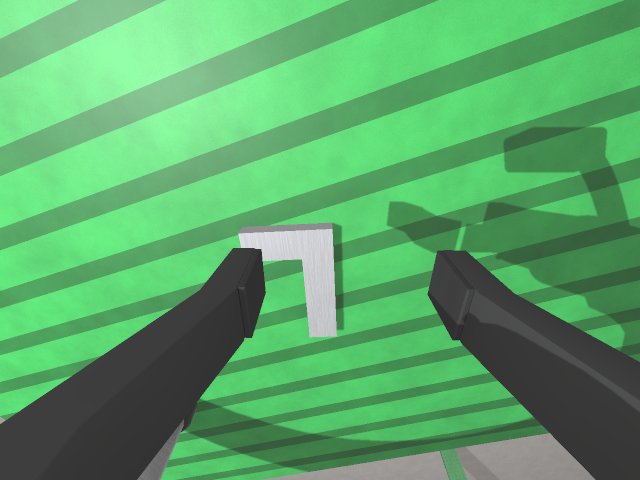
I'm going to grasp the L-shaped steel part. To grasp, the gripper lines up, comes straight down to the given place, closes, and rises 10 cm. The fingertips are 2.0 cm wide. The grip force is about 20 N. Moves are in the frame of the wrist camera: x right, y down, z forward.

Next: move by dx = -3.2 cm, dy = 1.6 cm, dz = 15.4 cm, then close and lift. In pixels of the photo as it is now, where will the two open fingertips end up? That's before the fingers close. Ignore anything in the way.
(263, 270) and (331, 270)

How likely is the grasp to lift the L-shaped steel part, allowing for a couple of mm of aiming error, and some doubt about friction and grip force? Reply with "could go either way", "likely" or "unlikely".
unlikely
